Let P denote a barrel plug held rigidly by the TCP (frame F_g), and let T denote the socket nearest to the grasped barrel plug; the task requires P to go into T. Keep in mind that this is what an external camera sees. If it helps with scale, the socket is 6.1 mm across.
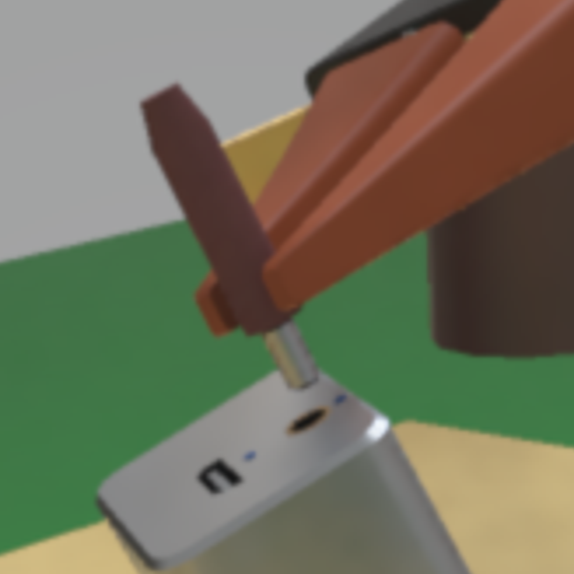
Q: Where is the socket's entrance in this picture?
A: [308, 420]
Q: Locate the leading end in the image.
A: [306, 385]
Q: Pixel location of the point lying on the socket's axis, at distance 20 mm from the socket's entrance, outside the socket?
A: [245, 310]
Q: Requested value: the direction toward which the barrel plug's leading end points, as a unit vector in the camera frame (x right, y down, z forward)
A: [0.45, 0.85, 0.28]
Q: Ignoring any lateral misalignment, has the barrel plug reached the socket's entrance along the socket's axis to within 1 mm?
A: No
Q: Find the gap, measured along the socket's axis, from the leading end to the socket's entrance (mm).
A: 4.3
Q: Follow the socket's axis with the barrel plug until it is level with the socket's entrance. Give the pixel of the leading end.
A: [319, 408]
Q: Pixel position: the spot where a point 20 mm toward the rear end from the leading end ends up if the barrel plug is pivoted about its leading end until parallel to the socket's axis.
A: [244, 274]
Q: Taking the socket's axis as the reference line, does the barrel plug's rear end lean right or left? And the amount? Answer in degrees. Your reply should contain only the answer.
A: 2° right
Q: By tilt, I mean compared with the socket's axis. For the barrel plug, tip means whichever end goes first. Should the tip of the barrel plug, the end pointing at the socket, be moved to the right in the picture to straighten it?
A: Yes
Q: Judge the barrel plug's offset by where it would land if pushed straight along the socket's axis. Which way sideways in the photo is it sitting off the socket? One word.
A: right
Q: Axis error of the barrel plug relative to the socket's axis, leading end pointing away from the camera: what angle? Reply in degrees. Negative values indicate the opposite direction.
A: -8
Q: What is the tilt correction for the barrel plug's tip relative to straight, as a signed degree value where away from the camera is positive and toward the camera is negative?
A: +8°
